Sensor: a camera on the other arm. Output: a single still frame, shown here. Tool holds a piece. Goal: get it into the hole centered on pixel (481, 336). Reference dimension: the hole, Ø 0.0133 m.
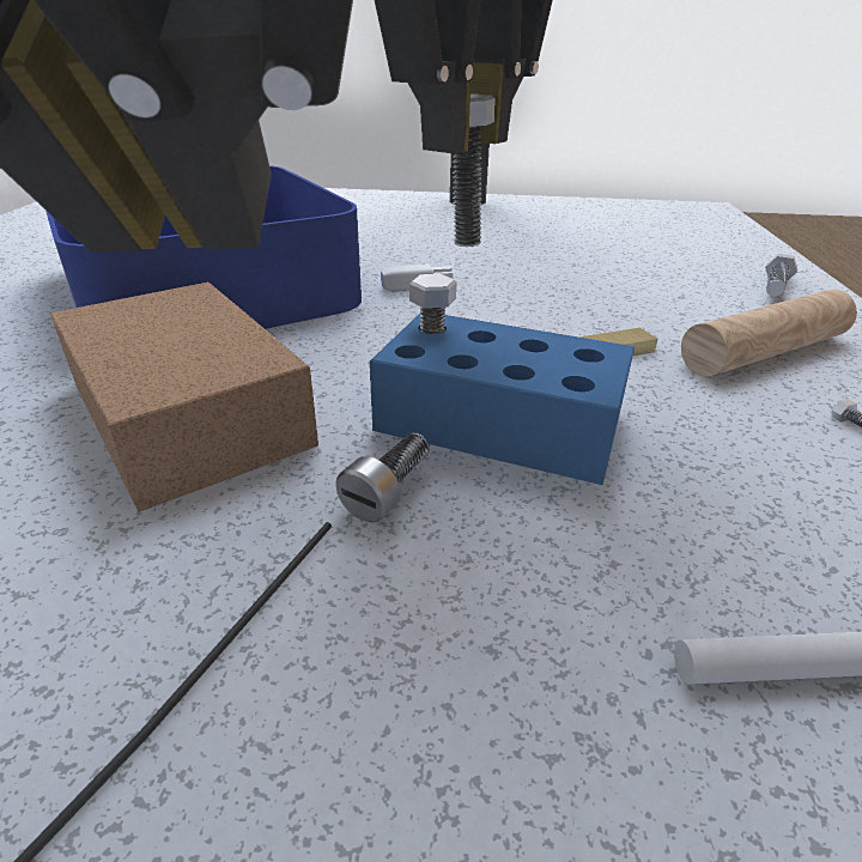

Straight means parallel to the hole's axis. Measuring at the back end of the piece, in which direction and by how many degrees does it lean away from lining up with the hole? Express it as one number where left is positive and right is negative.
+3.1°
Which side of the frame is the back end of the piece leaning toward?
Left
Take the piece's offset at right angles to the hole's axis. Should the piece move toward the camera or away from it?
toward
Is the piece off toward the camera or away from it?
away
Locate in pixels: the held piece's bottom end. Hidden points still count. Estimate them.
(467, 243)
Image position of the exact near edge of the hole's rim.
(481, 342)
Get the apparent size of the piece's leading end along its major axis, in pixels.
27 px
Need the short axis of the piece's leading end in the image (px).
8 px
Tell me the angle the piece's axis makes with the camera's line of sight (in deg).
74.3°
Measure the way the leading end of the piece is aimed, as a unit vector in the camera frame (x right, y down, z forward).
[0.04, 0.84, 0.55]
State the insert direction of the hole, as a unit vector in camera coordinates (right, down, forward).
[-0.02, 0.83, 0.56]
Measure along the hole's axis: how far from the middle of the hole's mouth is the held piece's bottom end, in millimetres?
41 mm
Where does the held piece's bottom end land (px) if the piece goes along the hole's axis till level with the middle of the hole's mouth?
(463, 330)
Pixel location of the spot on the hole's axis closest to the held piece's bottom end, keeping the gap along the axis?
(487, 247)
